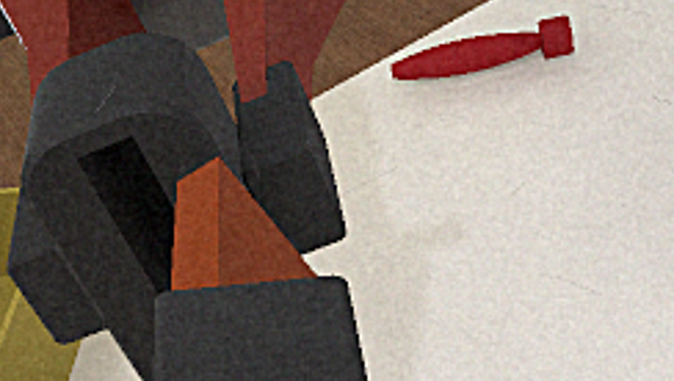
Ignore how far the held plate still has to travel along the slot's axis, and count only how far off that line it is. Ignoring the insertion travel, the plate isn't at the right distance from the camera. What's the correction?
Move it farther from the camera.
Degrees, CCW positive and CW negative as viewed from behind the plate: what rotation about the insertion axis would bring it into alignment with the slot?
-12°
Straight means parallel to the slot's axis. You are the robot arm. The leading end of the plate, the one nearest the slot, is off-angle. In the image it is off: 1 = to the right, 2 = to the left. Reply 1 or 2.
1
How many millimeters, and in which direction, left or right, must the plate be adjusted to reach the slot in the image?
13.4 mm, left
